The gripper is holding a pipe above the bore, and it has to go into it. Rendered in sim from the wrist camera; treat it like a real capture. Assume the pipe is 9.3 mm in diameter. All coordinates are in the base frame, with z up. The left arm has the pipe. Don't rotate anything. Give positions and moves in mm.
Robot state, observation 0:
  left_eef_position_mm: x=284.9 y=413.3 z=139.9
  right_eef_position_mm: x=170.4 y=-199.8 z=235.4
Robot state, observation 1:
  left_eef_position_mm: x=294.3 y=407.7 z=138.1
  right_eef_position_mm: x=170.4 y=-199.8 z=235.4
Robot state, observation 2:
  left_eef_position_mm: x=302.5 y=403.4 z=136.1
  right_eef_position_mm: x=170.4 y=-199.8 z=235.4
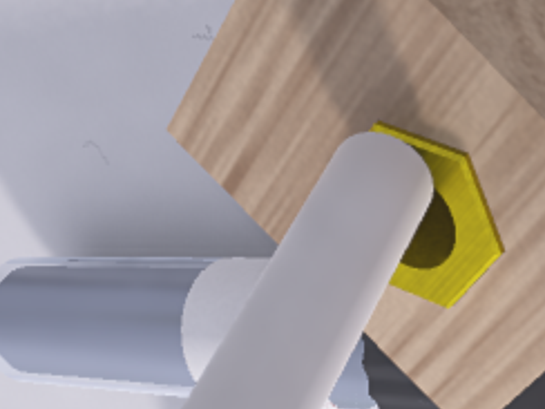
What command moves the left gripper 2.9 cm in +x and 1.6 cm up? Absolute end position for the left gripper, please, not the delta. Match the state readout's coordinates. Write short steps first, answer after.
Now at x=302.5 y=403.4 z=136.1
Move by x=29.0 y=0.0 z=16.0
x: 302.5 + 29.0 = 331.5
y: 403.4 + 0.0 = 403.4
z: 136.1 + 16.0 = 152.1
=> x=331.5 y=403.4 z=152.1
